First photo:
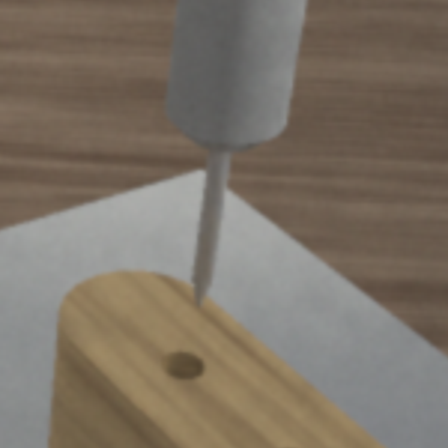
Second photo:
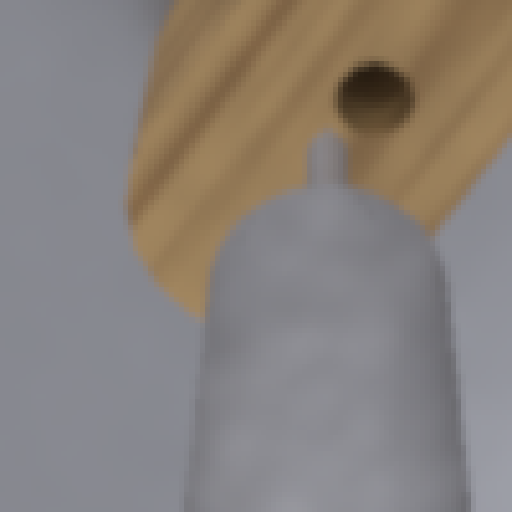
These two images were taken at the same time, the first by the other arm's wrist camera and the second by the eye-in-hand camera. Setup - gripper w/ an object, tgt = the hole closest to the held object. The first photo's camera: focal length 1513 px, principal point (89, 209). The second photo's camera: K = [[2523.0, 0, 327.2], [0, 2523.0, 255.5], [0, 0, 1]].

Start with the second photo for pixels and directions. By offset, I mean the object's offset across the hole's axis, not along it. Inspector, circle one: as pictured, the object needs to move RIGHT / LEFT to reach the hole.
Right
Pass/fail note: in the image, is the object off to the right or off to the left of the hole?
Off to the left
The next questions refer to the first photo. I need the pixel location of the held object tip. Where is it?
(198, 307)
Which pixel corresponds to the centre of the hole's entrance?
(183, 365)
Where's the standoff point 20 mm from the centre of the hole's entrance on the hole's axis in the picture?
(208, 180)
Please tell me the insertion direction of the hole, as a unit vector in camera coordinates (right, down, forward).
[-0.07, 0.84, 0.54]
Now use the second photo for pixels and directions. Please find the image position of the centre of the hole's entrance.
(374, 99)
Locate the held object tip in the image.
(327, 131)
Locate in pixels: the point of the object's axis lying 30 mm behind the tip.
(327, 398)
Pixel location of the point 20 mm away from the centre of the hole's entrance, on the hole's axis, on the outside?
(382, 250)
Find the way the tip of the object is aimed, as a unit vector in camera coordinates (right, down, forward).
[0.00, -0.39, 0.92]
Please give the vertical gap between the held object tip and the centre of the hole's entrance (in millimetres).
5.1 mm
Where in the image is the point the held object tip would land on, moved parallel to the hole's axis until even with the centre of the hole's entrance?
(327, 97)
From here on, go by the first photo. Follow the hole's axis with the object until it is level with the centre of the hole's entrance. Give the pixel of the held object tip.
(192, 351)
